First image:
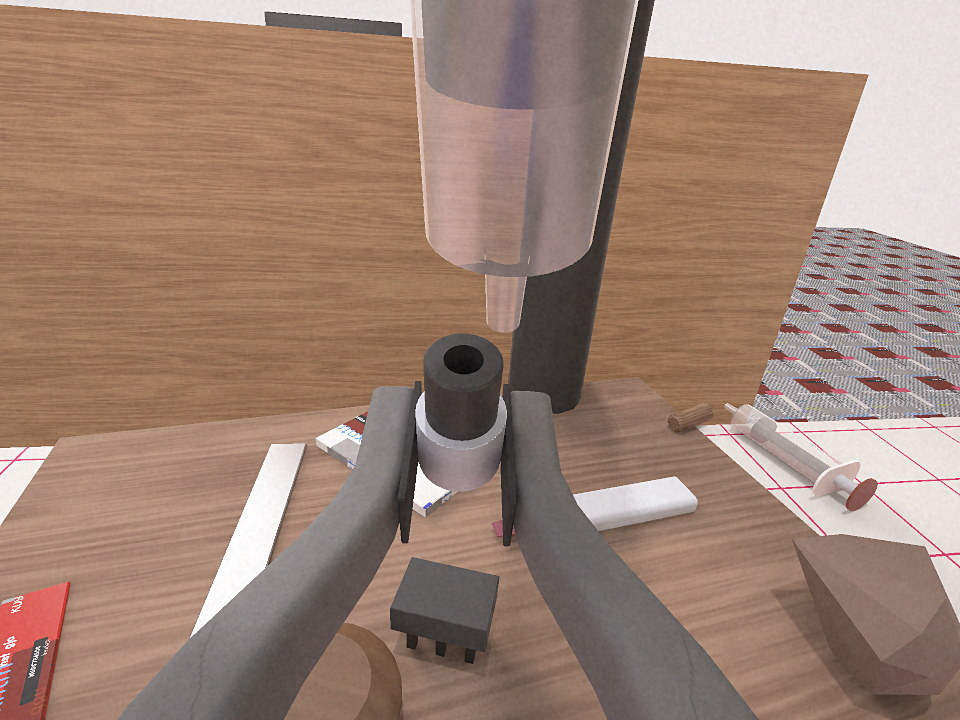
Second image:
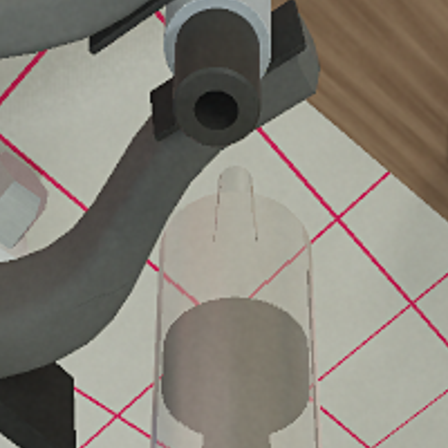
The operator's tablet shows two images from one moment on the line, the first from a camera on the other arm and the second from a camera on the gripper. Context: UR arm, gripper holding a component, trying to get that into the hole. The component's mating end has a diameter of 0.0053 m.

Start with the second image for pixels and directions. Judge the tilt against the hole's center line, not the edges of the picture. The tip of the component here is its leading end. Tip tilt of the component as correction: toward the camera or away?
As correction, the tip should be tilted 3° toward the camera.
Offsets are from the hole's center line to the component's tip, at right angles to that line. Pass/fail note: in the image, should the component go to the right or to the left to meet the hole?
To the left
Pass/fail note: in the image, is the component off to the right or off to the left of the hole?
Off to the right
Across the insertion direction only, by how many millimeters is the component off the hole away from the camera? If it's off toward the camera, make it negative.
+4.2 mm
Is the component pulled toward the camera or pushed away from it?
pushed
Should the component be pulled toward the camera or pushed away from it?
pulled
